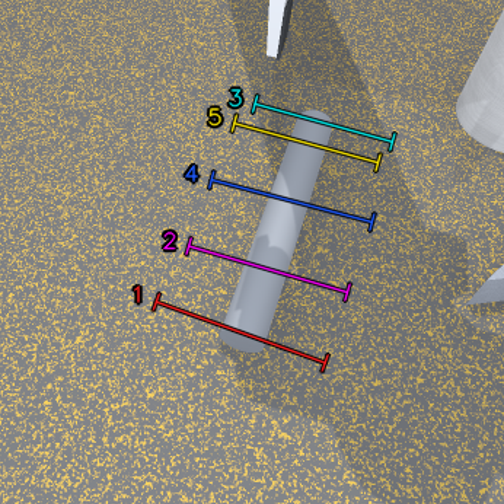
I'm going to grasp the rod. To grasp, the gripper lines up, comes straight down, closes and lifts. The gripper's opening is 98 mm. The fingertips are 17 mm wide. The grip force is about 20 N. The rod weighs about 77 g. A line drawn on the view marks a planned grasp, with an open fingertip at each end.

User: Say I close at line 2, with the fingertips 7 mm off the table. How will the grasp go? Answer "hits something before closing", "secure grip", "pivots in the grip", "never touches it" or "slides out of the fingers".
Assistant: secure grip
